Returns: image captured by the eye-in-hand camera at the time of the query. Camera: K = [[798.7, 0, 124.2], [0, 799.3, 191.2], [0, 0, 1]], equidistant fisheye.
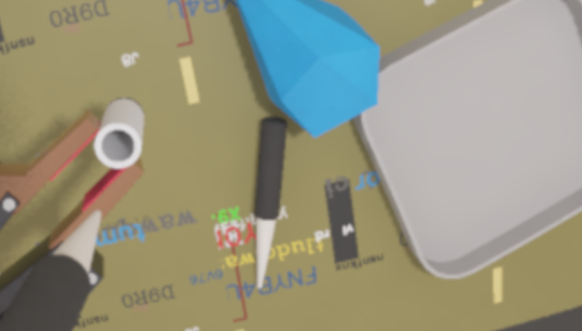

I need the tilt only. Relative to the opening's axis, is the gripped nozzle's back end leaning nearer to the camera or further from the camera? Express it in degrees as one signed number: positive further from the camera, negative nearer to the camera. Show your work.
If it were straight, the gripped nozzle would be seen about 20° from end-on
It's seen about 23° from end-on
Its back end leans 23 - 20 = 3° further from the camera, so its tip points nearer to the camera
Final answer: 3
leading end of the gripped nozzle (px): x=97, y=214
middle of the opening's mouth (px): x=118, y=145
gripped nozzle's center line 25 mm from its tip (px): x=79, y=247
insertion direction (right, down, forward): [0.05, -0.30, 0.95]
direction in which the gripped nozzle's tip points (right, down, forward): [0.15, -0.32, 0.94]

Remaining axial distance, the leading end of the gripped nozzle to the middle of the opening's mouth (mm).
Unclear when looking along the axis: roughly 45 to 75 mm. A side view would settle it.
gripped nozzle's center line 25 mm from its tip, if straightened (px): x=89, y=246
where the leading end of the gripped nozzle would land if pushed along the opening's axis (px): x=111, y=152
